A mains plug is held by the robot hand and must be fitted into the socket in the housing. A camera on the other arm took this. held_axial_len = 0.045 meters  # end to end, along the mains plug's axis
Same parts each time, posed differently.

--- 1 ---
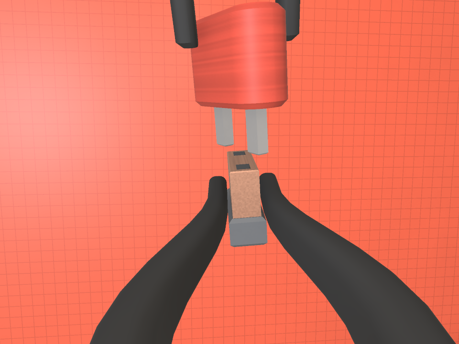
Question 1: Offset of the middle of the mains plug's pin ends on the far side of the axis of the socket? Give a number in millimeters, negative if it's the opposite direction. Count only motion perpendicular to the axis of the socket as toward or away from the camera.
-5
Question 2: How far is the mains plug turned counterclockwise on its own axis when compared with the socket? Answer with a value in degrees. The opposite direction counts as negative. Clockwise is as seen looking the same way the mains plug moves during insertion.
+28
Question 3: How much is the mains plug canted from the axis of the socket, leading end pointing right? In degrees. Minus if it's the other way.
0

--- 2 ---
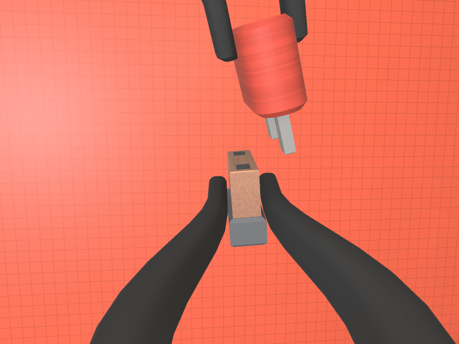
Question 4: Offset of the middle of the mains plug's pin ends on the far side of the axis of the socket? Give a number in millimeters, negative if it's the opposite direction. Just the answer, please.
+7
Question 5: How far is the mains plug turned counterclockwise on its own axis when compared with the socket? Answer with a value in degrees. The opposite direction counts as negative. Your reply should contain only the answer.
+3
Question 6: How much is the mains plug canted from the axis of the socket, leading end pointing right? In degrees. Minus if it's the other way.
+10

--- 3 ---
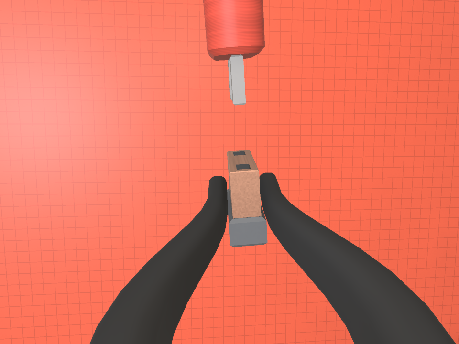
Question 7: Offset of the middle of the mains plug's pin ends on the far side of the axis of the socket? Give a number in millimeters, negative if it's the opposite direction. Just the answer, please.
0
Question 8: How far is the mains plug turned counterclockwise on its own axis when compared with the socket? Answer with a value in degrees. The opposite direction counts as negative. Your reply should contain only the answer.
0
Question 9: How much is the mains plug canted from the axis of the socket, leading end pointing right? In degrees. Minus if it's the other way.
0

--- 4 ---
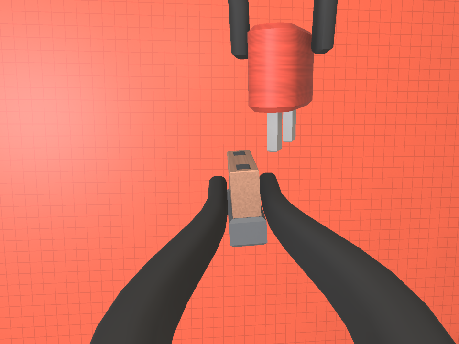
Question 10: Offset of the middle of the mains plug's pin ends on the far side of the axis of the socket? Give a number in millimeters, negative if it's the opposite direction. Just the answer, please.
+16
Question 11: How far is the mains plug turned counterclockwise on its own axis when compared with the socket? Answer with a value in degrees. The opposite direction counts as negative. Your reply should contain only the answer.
-26
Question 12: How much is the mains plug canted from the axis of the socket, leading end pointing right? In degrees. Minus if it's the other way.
-2

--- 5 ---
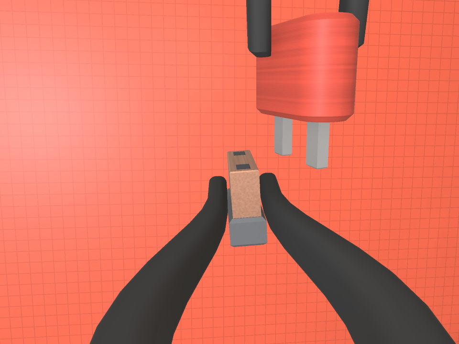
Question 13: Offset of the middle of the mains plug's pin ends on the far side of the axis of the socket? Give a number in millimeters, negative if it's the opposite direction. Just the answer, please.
-7
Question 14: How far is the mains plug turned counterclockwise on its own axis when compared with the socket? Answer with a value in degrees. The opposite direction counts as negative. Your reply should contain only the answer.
+19
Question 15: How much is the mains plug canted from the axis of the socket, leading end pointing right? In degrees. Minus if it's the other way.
-3

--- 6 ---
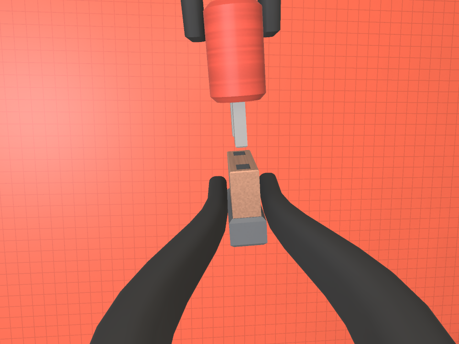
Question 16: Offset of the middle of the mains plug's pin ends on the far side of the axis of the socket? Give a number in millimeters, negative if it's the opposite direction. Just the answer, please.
0
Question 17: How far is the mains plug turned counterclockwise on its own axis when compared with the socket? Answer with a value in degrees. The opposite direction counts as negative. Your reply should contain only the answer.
0
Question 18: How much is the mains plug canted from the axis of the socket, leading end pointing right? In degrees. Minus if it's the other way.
0

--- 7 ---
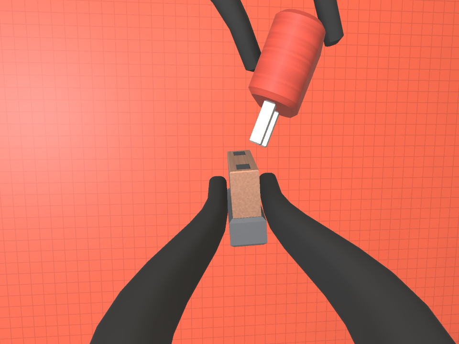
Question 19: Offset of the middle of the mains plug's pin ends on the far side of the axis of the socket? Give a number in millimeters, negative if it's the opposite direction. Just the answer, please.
+6
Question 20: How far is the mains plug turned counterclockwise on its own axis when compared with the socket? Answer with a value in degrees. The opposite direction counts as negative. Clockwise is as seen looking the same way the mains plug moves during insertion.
-15
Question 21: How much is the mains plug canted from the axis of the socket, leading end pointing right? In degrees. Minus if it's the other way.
-24
